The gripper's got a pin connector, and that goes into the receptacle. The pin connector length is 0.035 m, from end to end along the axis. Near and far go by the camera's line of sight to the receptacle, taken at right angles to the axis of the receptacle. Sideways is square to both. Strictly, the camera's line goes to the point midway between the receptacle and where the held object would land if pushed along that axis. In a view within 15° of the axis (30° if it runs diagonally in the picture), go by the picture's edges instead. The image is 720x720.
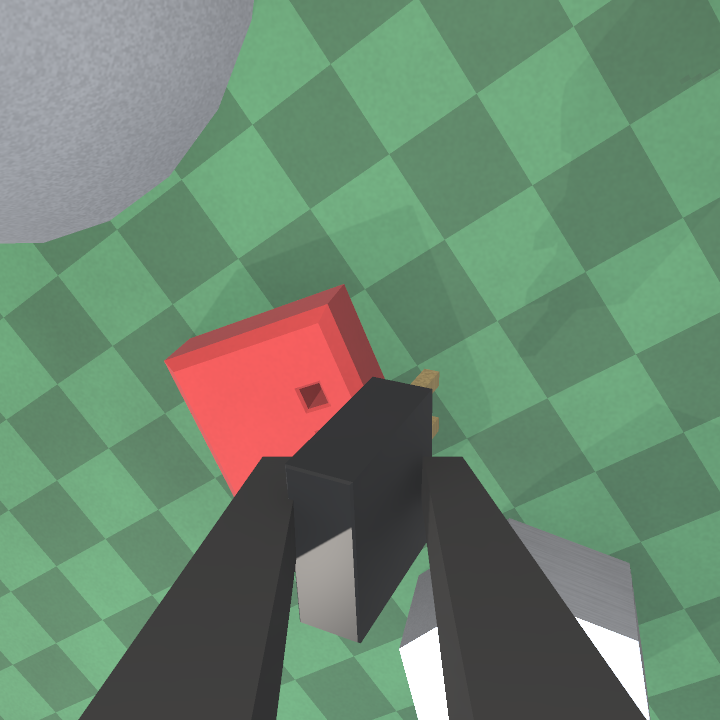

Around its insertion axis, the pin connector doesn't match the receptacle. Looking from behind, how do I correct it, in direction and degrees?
Counter-clockwise by 23°
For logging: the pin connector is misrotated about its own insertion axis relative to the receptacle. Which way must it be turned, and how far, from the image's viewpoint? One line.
counterclockwise 23 degrees
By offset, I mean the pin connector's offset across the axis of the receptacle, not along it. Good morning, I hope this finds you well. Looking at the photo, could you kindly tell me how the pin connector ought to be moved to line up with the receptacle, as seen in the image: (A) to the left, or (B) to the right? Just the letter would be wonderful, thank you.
A
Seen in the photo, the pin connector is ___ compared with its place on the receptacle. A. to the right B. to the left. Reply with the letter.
A
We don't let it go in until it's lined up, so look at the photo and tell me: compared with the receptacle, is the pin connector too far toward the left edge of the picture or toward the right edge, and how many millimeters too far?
Toward the right edge, 13 mm
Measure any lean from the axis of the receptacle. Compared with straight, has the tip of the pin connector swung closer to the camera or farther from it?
closer
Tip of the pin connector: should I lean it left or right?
Left.
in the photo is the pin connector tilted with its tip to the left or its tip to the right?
right
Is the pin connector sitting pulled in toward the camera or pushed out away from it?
Pulled in toward the camera, 11 mm.
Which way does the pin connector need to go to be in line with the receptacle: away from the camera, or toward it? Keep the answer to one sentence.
It needs to go away from the camera.
